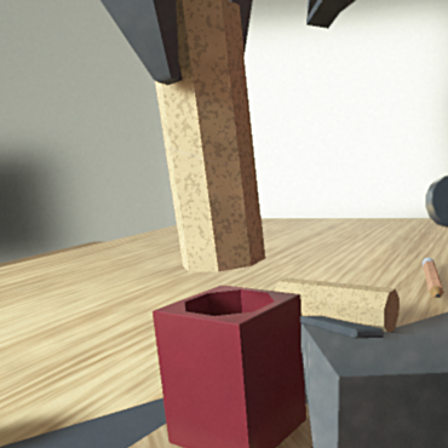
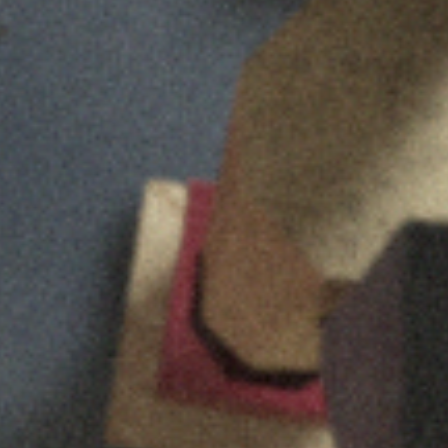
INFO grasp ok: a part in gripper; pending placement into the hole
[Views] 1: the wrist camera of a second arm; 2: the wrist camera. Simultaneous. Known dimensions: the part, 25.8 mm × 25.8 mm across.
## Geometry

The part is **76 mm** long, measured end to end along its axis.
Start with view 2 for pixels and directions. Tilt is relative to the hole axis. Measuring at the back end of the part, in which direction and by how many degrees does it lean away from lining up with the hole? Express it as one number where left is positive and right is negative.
-2°
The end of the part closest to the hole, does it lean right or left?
It leans left.
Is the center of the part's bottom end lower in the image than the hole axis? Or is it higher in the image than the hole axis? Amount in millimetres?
0.5 mm higher
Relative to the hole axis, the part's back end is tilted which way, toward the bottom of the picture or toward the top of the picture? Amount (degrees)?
1° up
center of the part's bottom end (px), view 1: (224, 262)
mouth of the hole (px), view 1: (228, 301)
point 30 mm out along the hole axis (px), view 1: (221, 214)
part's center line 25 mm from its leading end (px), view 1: (214, 186)
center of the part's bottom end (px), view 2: (285, 286)
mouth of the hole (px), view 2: (277, 301)
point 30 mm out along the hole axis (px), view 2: (294, 272)
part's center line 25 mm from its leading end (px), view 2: (307, 253)
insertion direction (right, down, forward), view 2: [-0.09, 0.01, 1.00]
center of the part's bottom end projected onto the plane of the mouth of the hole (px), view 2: (278, 298)
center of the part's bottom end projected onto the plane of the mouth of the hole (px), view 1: (227, 302)
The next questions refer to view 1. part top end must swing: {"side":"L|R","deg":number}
{"side":"R","deg":2}
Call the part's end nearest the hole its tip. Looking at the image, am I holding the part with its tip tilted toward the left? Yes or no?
No
